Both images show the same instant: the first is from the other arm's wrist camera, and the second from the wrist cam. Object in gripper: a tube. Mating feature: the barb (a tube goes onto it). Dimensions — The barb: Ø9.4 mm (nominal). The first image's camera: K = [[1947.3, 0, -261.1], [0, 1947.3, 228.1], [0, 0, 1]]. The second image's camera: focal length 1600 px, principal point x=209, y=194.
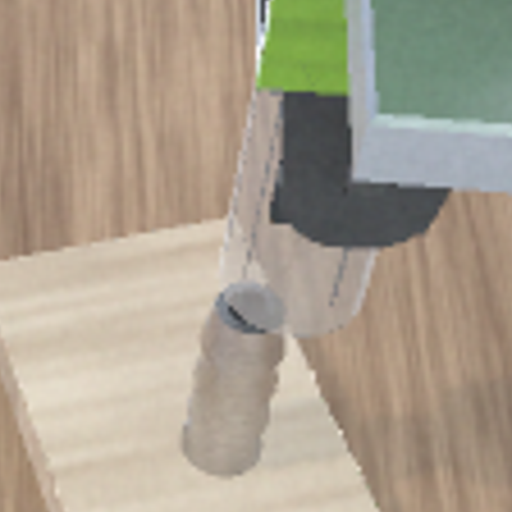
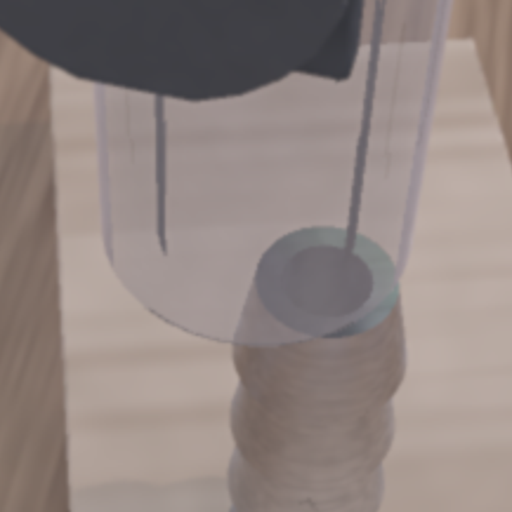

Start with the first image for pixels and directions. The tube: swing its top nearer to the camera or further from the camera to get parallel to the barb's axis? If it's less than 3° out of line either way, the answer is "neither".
neither
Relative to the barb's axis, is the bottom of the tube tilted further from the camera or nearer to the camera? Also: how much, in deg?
0°
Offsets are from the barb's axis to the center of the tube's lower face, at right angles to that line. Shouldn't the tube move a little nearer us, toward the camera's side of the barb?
Yes
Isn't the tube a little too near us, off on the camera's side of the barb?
No
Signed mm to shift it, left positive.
3.5 mm
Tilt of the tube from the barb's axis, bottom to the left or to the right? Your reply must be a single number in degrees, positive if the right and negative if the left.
0
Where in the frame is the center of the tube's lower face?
x=290, y=282
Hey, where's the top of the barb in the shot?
x=250, y=307
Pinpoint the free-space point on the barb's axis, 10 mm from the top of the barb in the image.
x=263, y=247
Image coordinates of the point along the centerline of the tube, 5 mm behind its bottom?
x=297, y=252
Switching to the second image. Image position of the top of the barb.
x=327, y=280
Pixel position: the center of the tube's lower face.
x=256, y=225
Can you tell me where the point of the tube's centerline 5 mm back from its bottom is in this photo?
x=260, y=155
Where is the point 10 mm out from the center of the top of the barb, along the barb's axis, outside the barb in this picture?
x=342, y=144
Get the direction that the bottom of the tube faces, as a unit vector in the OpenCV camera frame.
[-0.01, 0.67, 0.74]
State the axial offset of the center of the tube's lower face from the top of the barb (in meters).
0.0039
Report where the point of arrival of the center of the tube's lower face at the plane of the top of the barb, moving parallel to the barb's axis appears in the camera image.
x=254, y=275
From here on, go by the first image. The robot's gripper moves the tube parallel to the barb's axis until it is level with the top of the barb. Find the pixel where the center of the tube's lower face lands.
x=285, y=306
